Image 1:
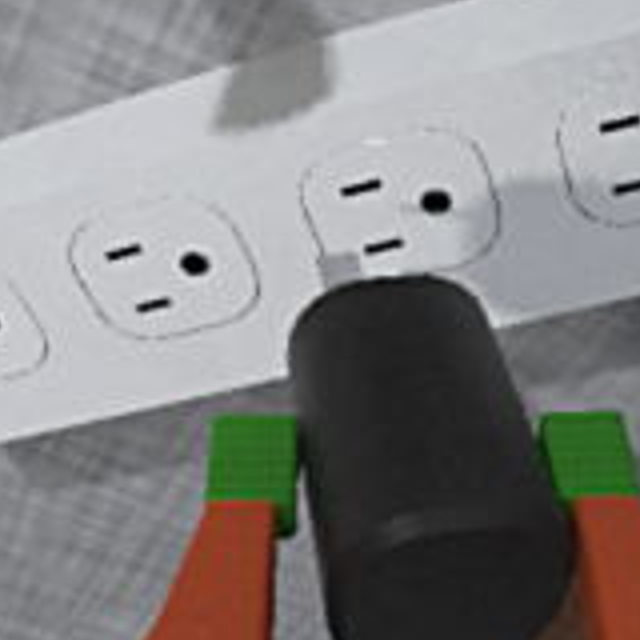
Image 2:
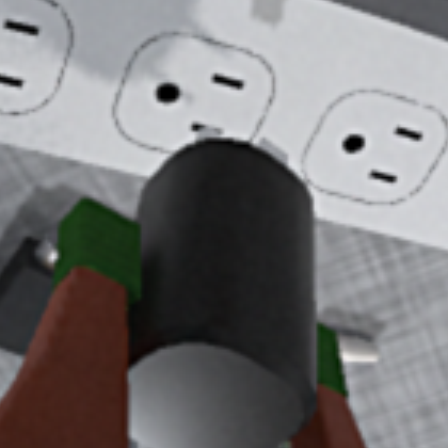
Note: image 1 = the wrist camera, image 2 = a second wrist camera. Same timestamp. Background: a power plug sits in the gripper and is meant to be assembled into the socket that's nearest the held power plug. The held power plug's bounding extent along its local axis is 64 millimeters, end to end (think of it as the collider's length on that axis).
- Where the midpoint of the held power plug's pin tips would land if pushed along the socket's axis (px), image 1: x=369, y=223
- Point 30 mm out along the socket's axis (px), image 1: x=406, y=329
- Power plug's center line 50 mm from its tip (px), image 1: x=431, y=517
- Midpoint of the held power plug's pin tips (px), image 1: x=369, y=287
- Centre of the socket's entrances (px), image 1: x=402, y=210
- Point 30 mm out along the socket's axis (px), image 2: x=207, y=189

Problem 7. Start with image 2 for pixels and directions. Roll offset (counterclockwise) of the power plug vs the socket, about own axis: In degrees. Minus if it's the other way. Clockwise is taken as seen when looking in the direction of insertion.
-18.1

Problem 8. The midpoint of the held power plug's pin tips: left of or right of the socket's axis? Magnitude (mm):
Right, 6 mm

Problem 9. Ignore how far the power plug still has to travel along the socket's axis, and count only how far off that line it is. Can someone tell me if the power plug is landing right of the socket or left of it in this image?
It's landing right of it.
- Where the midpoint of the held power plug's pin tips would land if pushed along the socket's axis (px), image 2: x=222, y=104
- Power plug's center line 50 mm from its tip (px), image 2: x=212, y=339

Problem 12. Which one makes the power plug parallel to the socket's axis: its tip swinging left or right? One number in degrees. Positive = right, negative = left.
-9.4
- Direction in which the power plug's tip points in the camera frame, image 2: [0.12, -0.63, 0.77]
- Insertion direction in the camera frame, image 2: [-0.05, -0.65, 0.76]

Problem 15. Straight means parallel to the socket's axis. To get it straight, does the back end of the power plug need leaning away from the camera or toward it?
Away from the camera

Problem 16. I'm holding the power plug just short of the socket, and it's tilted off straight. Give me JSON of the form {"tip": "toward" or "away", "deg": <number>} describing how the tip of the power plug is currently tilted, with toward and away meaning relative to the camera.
{"tip": "away", "deg": 3.2}
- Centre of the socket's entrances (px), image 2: x=194, y=100
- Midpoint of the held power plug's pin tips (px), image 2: x=231, y=152

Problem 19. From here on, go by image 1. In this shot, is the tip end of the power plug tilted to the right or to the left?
It's tilted to the left.

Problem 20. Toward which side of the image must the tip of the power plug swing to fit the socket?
Right

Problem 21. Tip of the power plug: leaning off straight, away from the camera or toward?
Away
